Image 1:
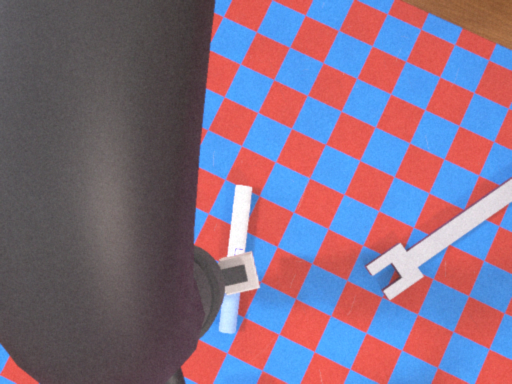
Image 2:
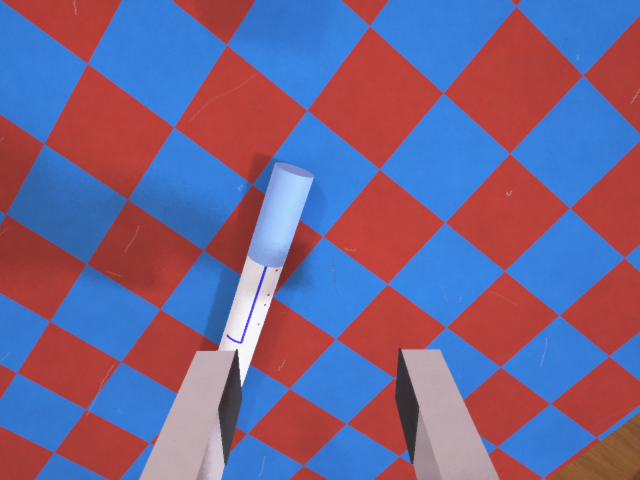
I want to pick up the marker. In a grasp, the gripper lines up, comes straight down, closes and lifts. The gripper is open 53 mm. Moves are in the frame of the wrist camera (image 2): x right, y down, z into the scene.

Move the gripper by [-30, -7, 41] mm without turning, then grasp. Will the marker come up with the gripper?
No

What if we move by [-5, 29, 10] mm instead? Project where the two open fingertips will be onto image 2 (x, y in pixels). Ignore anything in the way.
[231, 445] and [377, 444]

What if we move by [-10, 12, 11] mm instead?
[217, 398] and [363, 397]
